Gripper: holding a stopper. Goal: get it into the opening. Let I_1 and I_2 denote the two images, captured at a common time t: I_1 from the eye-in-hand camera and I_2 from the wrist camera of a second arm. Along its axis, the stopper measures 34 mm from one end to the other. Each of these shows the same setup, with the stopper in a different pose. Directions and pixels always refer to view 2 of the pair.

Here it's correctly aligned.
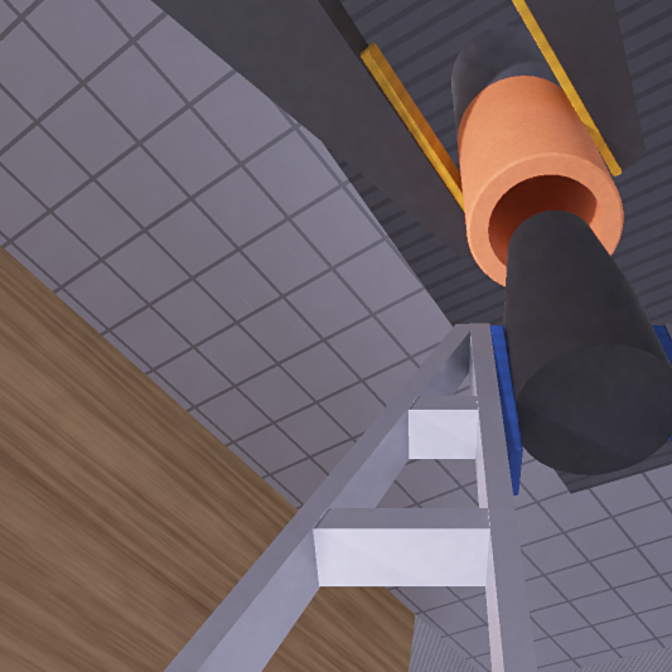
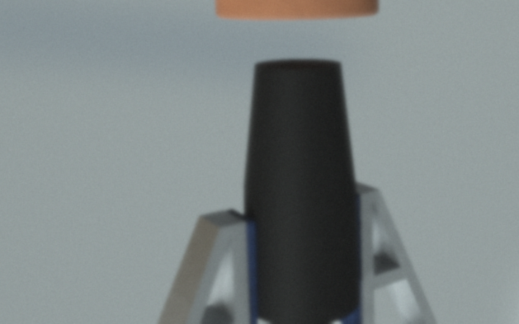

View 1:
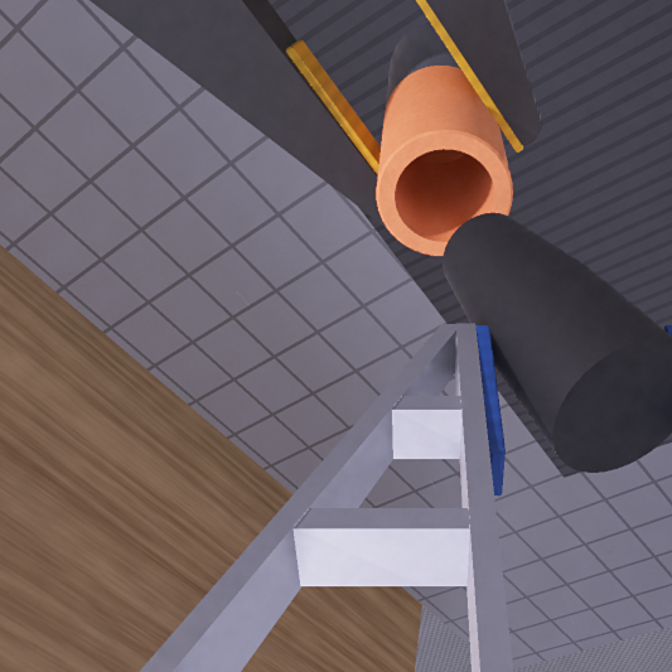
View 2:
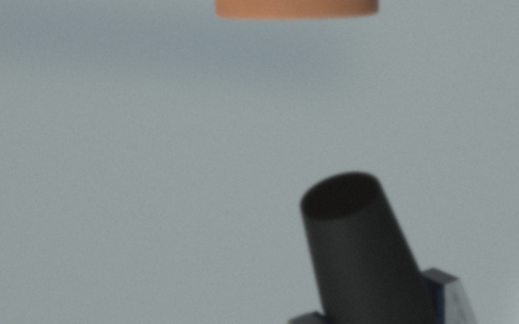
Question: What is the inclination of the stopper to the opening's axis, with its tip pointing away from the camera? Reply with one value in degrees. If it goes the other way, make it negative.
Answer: -14
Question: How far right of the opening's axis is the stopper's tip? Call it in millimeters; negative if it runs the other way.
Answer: 6
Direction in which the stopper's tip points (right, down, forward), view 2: [-0.30, -0.89, -0.35]

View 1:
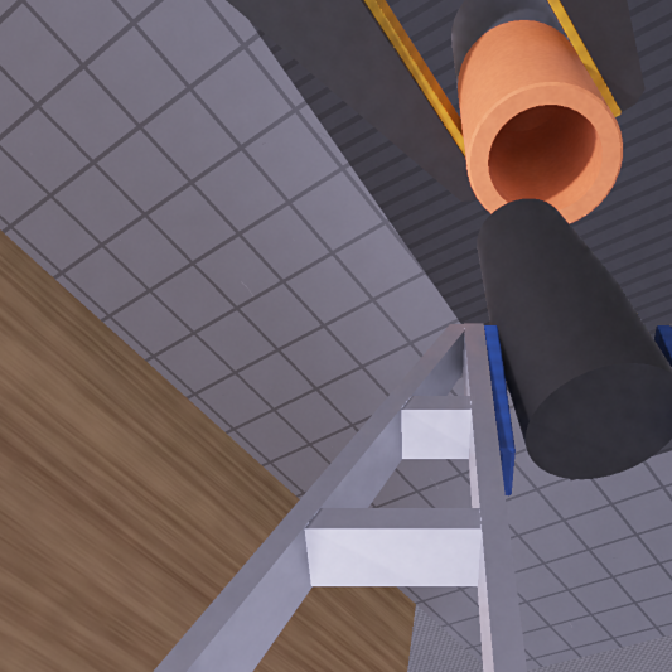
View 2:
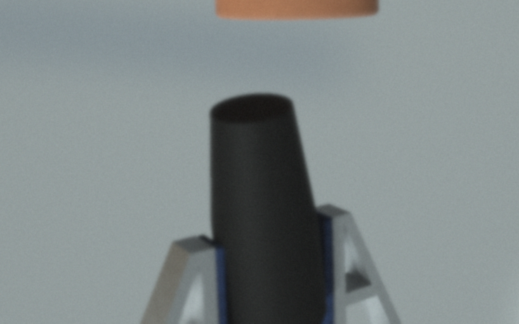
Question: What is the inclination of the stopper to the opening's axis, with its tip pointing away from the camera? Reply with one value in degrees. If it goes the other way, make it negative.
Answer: -10
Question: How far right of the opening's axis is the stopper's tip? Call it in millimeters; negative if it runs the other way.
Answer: -7
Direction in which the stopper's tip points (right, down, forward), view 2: [-0.08, -0.95, -0.31]

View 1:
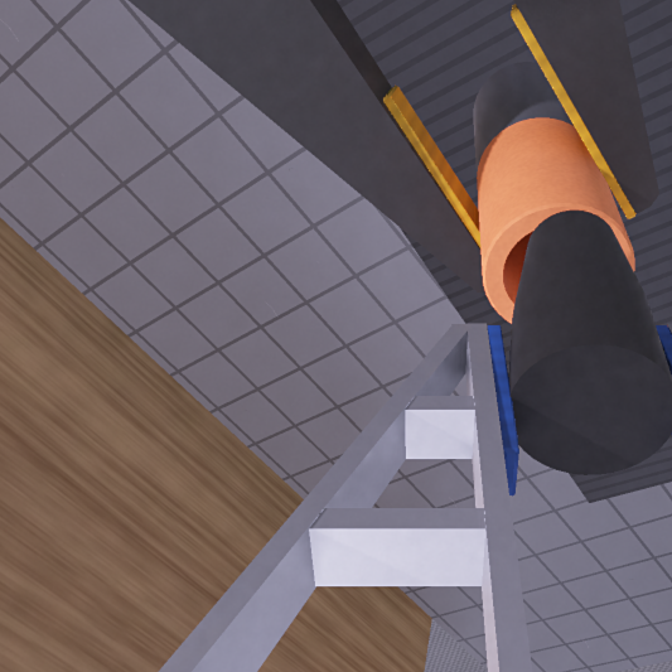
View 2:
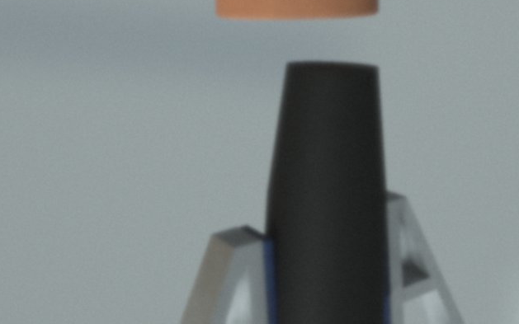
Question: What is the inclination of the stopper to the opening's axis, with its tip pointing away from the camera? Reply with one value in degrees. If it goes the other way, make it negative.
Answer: 2
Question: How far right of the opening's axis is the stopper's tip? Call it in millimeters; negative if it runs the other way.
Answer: 5
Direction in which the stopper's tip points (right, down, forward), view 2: [0.04, -0.99, -0.10]

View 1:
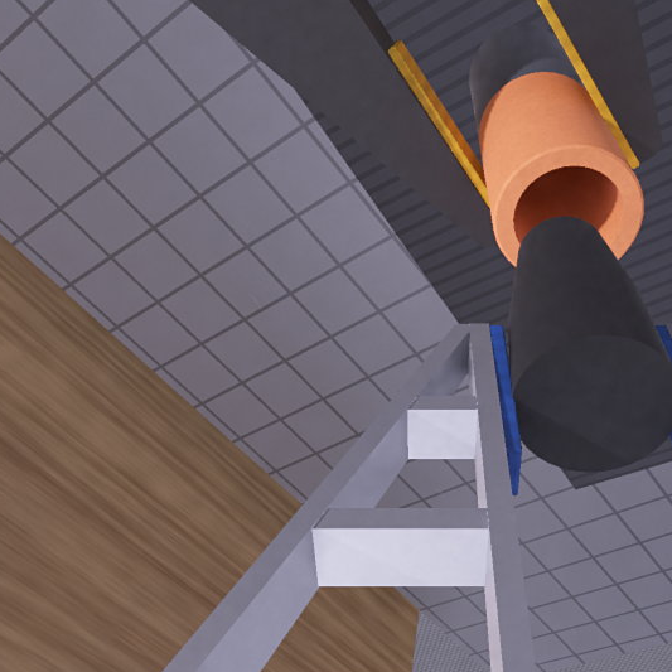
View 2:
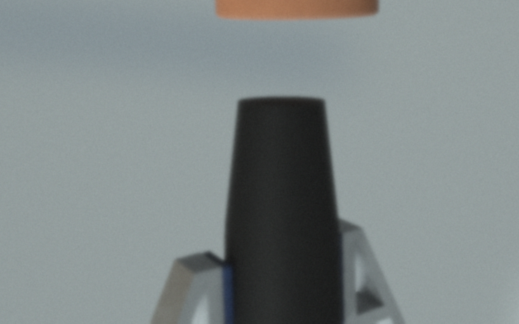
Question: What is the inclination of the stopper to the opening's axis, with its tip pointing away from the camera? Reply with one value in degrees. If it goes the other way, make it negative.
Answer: 4
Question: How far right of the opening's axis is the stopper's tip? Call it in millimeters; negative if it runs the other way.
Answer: -2
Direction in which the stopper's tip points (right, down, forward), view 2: [0.00, -1.00, -0.07]

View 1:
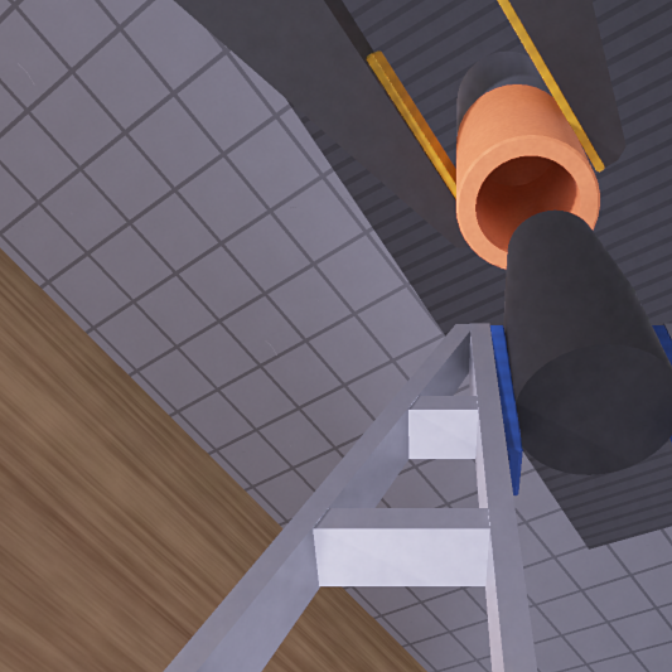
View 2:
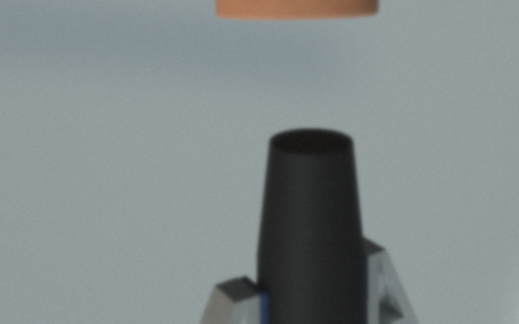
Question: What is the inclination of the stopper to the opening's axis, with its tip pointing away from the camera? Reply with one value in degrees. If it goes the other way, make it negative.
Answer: -5
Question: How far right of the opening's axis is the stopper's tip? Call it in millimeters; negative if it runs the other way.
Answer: 2
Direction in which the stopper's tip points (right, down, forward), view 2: [0.00, -0.97, -0.23]
